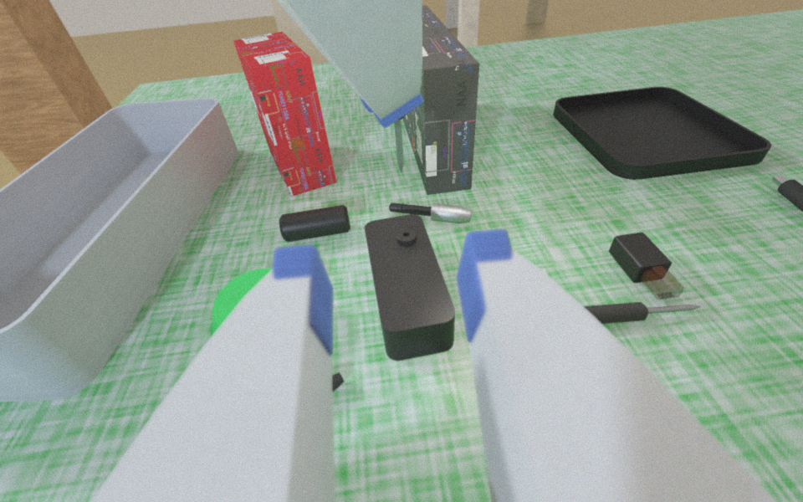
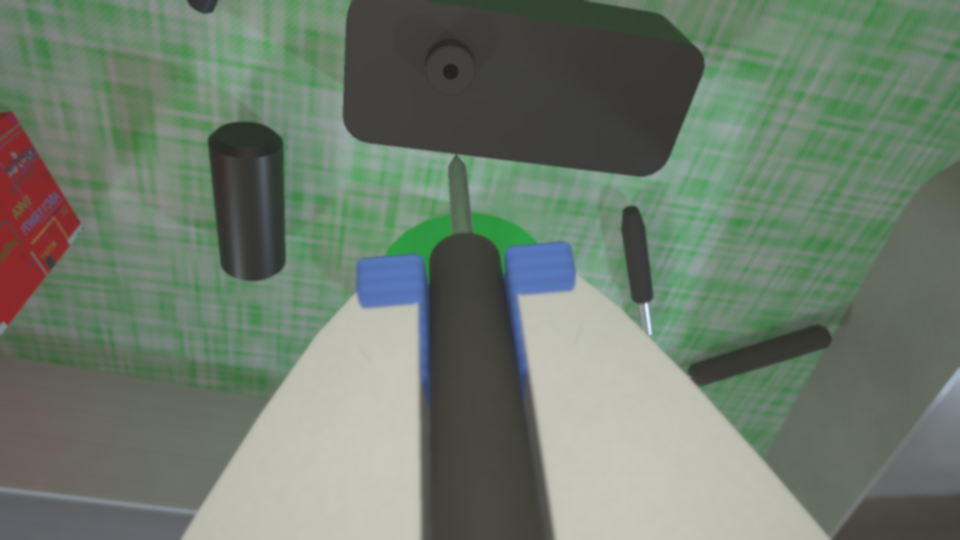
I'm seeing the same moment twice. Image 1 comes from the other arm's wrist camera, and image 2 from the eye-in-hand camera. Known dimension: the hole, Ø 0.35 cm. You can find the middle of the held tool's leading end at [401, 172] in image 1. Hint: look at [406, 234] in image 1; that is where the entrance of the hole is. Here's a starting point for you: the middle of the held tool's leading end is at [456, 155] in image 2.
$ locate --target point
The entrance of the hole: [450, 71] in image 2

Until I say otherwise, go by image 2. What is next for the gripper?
It's lined up and straight, so slide it straight in.
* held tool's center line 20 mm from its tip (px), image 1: [398, 133]
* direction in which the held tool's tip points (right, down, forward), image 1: [0.06, 0.73, 0.68]
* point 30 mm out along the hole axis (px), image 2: [455, 133]
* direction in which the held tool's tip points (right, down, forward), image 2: [-0.07, -0.62, 0.78]
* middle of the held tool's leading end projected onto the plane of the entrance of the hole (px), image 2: [449, 71]
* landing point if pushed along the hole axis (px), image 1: [406, 234]
